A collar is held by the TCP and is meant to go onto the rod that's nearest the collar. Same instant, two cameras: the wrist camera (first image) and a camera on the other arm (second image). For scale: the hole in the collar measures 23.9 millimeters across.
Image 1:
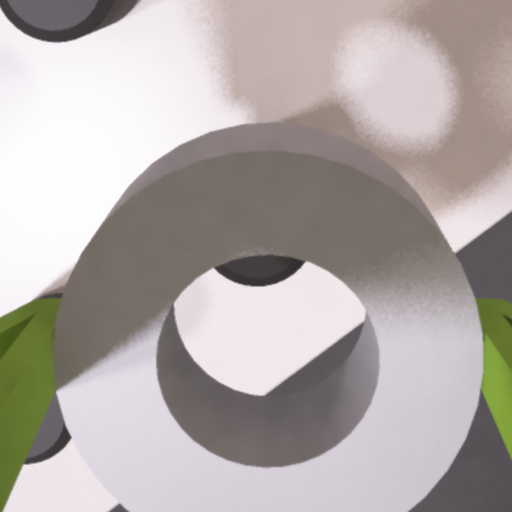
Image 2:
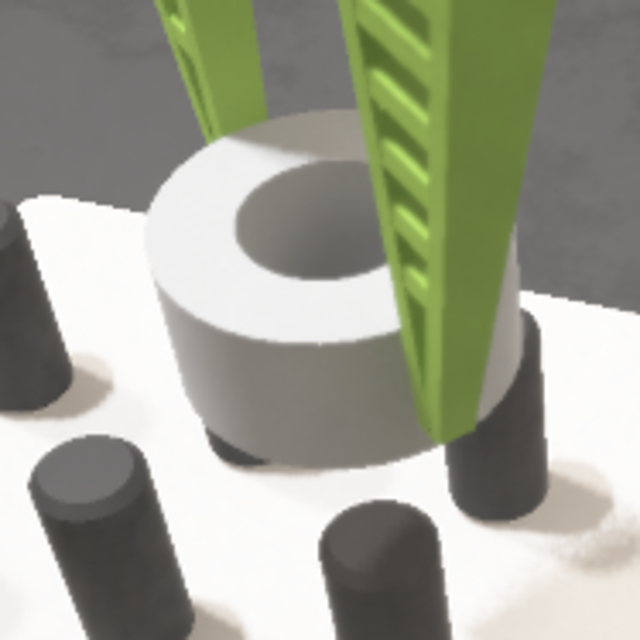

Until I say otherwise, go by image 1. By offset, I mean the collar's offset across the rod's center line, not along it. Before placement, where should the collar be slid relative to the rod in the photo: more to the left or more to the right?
It should be slid more to the left.
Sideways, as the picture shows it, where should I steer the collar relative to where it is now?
Further left
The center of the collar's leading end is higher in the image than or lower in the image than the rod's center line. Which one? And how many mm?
0.0 mm
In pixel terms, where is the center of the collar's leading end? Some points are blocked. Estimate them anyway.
(270, 305)
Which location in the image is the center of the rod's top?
(256, 232)
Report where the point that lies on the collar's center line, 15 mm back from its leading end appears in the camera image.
(268, 343)
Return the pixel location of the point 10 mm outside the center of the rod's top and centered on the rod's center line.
(255, 247)
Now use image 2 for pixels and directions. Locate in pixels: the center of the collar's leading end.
(352, 348)
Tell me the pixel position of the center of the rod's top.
(377, 536)
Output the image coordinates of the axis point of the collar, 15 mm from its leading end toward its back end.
(337, 260)
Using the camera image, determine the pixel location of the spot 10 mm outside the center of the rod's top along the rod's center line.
(370, 491)
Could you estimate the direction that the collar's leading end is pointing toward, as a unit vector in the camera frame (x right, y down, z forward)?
[0.00, 0.62, 0.79]
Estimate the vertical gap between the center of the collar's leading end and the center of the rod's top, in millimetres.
40.3
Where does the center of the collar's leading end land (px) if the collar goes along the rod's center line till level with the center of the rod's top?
(385, 545)
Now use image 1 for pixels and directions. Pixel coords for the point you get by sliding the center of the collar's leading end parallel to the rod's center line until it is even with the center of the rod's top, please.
(270, 232)
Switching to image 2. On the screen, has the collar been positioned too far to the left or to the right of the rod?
It has been positioned too far to the right.
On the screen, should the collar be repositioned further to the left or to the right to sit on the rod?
It should be repositioned further to the left.
